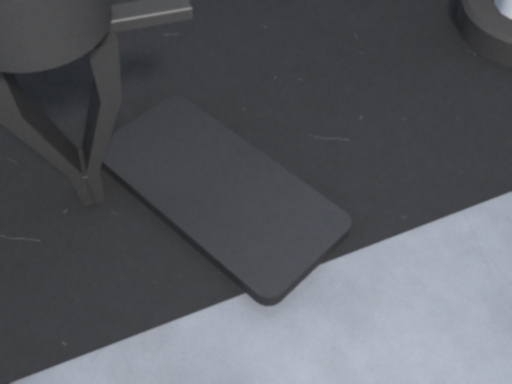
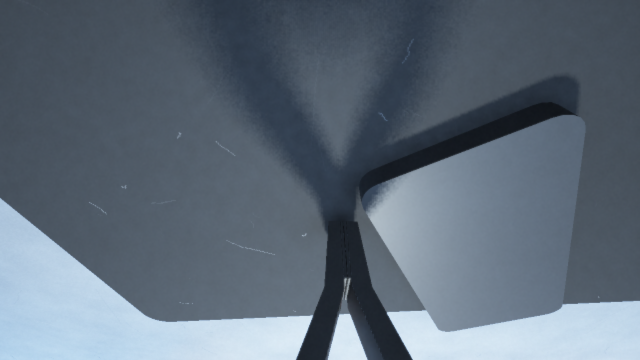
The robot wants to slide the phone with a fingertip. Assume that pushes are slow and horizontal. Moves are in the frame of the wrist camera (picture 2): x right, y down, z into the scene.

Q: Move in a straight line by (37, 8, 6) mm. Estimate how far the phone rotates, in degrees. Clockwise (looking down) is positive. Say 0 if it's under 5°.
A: 13
